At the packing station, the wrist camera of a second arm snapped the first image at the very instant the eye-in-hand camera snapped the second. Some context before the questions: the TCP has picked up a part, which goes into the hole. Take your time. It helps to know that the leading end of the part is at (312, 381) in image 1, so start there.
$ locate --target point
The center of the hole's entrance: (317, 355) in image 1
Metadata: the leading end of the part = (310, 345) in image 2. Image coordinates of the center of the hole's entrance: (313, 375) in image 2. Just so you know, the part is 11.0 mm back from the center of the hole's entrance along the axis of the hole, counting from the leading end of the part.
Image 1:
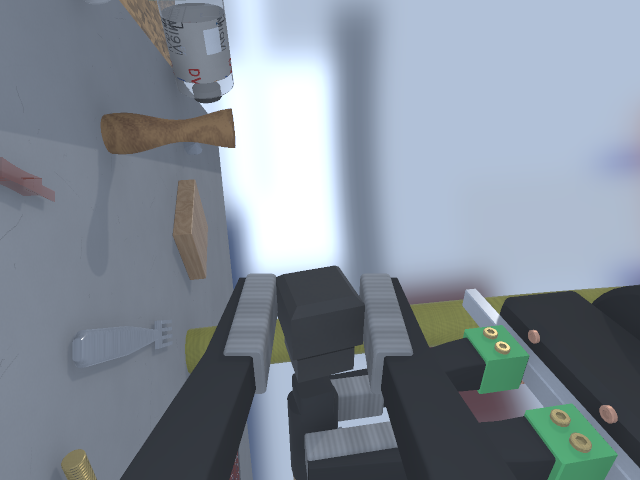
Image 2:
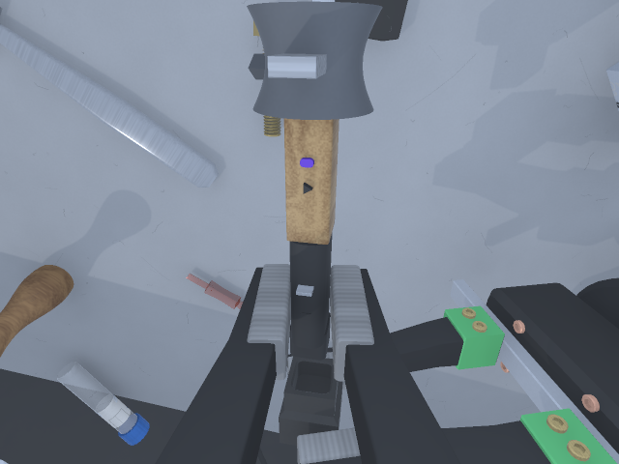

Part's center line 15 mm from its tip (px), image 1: (313, 416)
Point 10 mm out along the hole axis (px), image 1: (317, 381)
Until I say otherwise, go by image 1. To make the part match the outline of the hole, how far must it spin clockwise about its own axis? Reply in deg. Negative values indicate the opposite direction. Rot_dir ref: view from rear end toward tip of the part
-1
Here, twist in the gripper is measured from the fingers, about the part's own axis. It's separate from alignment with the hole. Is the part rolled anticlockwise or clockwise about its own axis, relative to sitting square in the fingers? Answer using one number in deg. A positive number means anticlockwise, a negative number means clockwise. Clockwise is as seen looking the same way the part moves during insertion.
-10
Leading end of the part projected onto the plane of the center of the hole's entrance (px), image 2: (310, 371)
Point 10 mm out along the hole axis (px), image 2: (313, 351)
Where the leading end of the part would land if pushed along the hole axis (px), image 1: (312, 353)
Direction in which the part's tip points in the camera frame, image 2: [-0.01, 0.89, 0.46]
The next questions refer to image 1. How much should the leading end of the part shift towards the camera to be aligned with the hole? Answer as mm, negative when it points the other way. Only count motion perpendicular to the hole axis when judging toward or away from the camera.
0.7
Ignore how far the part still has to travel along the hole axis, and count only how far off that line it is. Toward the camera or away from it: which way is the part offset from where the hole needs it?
Away
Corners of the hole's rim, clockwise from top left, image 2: (298, 359), (333, 363), (329, 393), (291, 388)
